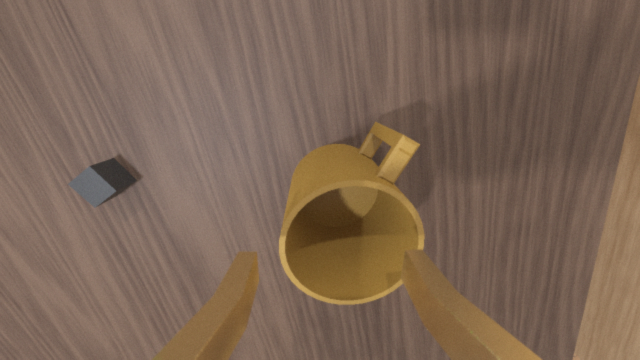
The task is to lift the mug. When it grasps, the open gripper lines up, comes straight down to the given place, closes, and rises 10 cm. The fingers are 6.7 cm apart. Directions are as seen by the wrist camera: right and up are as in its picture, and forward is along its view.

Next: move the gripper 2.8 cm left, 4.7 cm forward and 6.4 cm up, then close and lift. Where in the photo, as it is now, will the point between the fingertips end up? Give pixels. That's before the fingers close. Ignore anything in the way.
(285, 142)

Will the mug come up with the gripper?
No

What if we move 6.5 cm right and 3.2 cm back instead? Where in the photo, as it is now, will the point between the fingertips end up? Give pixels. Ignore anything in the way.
(529, 298)

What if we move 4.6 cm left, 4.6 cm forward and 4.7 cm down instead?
(256, 313)

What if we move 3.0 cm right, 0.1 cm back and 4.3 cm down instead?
(396, 359)

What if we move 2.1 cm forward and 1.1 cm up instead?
(329, 231)

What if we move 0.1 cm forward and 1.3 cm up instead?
(330, 237)

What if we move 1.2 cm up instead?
(330, 239)

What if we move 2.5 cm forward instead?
(329, 249)

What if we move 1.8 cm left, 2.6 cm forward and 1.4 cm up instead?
(296, 224)
